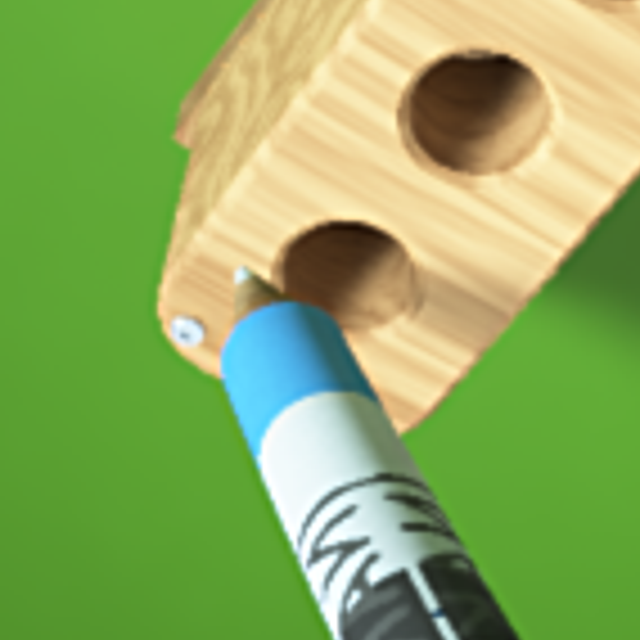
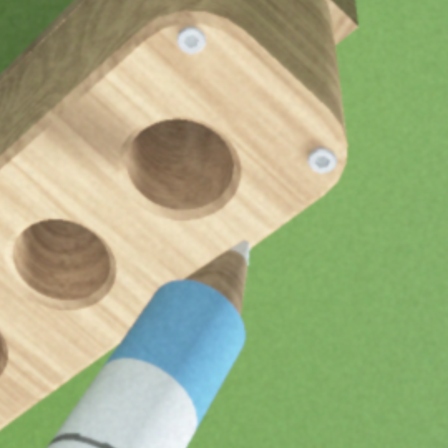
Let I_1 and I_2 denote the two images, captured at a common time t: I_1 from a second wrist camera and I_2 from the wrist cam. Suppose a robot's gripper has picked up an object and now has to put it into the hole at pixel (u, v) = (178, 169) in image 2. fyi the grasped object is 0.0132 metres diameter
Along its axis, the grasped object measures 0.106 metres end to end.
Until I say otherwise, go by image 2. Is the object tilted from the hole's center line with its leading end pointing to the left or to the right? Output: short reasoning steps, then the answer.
Leading end at (245, 243)
30 mm back along its center line: (161, 377)
If it were straight, that would be at (240, 388)
The difference has a component of 79.8 px to the left
At about 8.32 px/mm, that's 79.8 / 8.32 = 9.6 mm
Its rear end leans asin(9.6 / 30) = 19° that way, so its leading end points to the right
=> right
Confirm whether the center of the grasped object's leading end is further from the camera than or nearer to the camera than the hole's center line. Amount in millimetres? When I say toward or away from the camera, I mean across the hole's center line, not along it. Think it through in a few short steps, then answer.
Image 2: leading end at (245, 243), hole at (178, 169)
Image 1: leading end at (243, 271), hole at (348, 283)
Let g be the gap along the axis, d the offset away from image 2's camera, and s the offset to the right in image 2
s ≈ 10.4 mm
In image 2 it looks 9.2 mm out along the axis: 0.53 g + 0.85 d - 0.05 s = 9.2
In image 1 it looks -0.4 mm out along the axis: 0.58 g - 0.79 d + 0.17 s = -0.4
Solving: g = 6.4 mm, d = 7.4 mm
=> further, 7.4 mm
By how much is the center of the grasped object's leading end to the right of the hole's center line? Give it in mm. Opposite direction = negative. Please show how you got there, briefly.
Leading end at (245, 243), hole at (178, 169)
Gap along the axis ≈ 6.5 mm
Pushed straight in, it lands at (246, 218)
Its miss has a component of 71.1 px to the right
Scale that way ≈ 6.86 px/mm
Offset = 71.1 / 6.86 = 10.4 mm
=> 10.4
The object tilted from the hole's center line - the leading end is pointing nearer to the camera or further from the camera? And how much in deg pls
nearer, 3°
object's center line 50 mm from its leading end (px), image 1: (378, 549)
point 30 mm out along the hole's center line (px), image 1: (340, 456)
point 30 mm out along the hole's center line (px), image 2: (162, 295)
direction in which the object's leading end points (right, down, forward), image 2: [0.51, -0.44, 0.74]
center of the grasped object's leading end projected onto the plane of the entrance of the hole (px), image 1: (248, 238)
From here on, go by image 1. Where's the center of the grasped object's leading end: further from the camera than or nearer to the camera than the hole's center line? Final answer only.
nearer
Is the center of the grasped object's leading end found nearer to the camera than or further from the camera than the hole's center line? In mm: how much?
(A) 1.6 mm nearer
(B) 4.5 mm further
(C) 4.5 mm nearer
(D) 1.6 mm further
C
